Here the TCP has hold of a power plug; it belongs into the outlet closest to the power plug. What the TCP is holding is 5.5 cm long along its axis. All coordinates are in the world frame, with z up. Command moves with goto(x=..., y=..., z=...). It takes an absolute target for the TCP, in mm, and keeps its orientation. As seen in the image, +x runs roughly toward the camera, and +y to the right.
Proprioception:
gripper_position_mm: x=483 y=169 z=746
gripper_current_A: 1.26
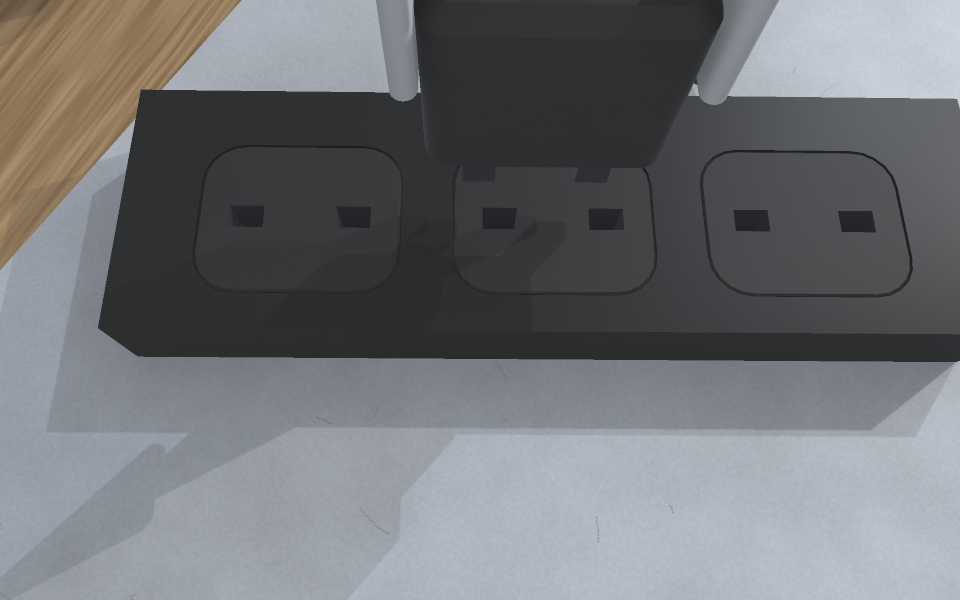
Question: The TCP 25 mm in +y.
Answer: goto(x=483, y=194, z=746)
